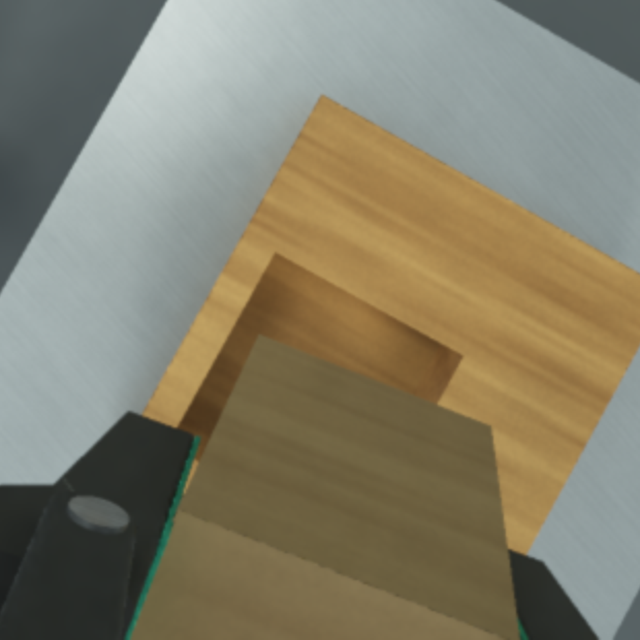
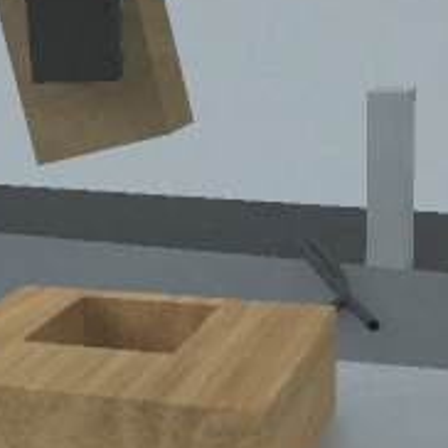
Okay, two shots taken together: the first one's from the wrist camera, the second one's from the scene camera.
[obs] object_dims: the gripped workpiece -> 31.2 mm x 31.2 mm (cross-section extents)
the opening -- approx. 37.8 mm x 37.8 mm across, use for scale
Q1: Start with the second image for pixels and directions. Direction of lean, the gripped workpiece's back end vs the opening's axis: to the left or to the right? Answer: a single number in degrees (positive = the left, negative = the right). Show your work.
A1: Leading end at (118, 143)
10 mm back along its center line: (108, 101)
If it were straight, that would be at (116, 100)
The difference has a component of 8.5 px to the left
At about 4.29 px/mm, that's 8.5 / 4.29 = 2.0 mm
Its back end leans asin(2.0 / 10) = 12° that way, so its leading end points to the right
So: +12

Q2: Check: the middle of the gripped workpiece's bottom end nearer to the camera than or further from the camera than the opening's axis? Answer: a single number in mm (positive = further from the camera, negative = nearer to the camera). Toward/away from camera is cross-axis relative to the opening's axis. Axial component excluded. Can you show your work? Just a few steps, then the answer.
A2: The second image: leading end at (118, 143), opening at (124, 322)
The first image: leading end at (330, 485), opening at (317, 399)
Let g be the gap along the axis, d the offset away from the second image's camera, and s the offset to the right in the second image
s ≈ 0.6 mm
In the second image it looks 42.0 mm out along the axis: 0.95 g + 0.31 d = 42.0
In the first image it looks 0.8 mm across the axis (right is positive): -0.97 d + 0.23 s = 0.8
Solving: g = 44.4 mm, d = -0.7 mm
So: -0.7

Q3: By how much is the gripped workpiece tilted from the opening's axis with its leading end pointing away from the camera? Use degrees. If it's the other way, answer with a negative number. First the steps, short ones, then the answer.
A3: If it were straight, the gripped workpiece would be seen about 81° from end-on
It's seen about 87° from end-on
Its back end leans 87 - 81 = 6° further from the camera, so its leading end points nearer to the camera
So: -6

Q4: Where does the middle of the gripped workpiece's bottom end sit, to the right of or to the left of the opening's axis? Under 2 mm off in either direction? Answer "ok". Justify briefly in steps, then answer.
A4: Leading end at (118, 143), opening at (124, 322)
Gap along the axis ≈ 44.3 mm
Pushed straight in, it lands at (126, 323)
Its miss has a component of 2.6 px to the right
Scale that way ≈ 4.1 px/mm
Offset = 2.6 / 4.1 = 0.6 mm
So: ok

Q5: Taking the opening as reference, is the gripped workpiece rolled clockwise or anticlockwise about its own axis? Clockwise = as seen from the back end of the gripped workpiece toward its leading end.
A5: Anticlockwise

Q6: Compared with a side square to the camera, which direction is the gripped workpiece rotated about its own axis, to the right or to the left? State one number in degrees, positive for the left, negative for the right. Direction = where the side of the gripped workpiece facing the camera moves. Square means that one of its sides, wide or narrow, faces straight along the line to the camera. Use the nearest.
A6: +14
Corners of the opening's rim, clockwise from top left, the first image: (275, 251), (464, 355), (358, 547), (166, 445)
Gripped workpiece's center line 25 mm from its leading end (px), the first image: (306, 612)
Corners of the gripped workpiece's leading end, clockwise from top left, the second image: (37, 166), (74, 151), (194, 122), (169, 134)
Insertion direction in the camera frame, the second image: [0.05, 0.97, 0.24]
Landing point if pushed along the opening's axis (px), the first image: (321, 396)
